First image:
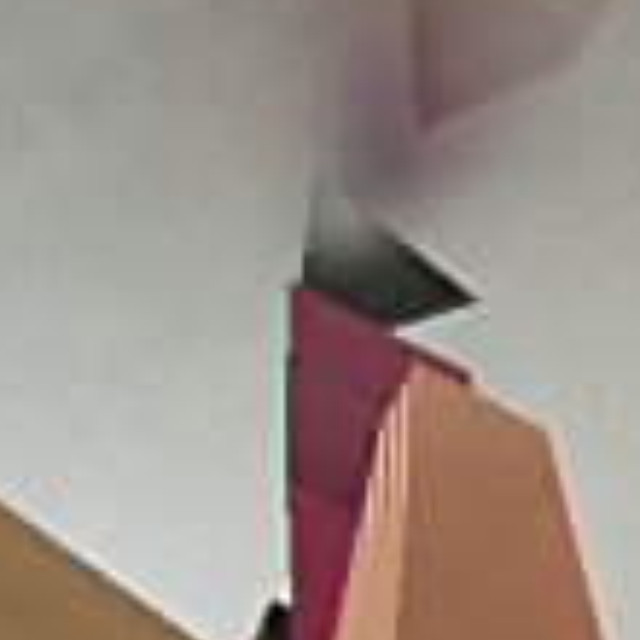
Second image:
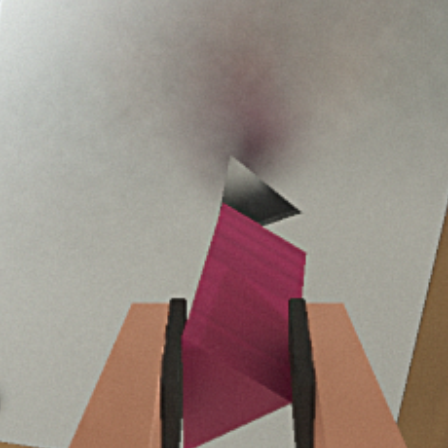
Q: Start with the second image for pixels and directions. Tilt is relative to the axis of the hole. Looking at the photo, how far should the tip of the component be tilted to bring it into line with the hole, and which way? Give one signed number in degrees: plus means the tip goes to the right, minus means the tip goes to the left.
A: -6°
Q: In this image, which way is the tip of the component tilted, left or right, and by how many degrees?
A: Right, 6 degrees
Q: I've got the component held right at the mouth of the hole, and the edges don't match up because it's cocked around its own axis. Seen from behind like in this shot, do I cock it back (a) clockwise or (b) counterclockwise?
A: a
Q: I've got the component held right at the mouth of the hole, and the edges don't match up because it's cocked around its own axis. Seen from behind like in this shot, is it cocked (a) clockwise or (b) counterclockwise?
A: b
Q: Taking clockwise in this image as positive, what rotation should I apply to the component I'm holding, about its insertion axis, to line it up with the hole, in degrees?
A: +10°
